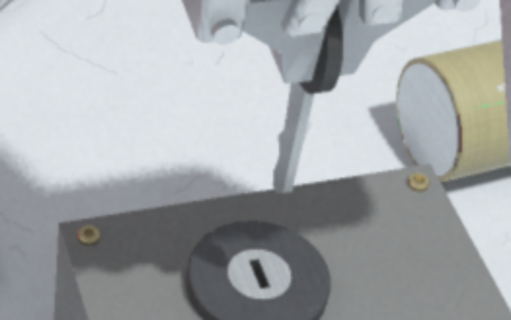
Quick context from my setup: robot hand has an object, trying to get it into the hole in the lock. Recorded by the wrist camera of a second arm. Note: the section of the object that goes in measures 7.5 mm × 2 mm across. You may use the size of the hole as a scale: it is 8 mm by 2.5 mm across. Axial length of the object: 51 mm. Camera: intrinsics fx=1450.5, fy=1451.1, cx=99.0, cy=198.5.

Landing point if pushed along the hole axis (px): (259, 276)
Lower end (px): (279, 188)

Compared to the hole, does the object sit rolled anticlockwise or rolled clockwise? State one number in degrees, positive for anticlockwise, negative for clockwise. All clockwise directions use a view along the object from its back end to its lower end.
0

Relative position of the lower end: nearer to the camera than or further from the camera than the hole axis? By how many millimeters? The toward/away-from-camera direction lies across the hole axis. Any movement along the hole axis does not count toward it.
Nearer, 0.6 mm
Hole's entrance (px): (259, 273)

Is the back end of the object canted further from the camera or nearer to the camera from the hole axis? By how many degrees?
0°
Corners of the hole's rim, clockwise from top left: (248, 260), (259, 258), (271, 287), (260, 289)
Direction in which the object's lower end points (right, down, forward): [-0.05, 0.66, 0.75]

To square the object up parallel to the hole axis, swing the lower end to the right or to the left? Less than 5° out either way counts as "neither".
neither
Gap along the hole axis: 27.9 mm
